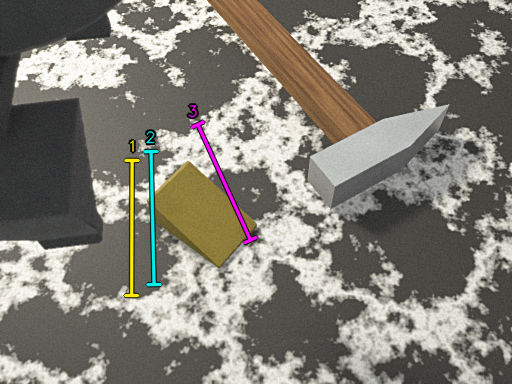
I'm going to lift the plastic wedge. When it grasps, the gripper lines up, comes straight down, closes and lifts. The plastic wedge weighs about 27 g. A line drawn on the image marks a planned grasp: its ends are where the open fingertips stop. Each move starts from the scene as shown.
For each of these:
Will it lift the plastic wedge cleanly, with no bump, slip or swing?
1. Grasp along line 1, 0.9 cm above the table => No
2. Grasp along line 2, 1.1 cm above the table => No
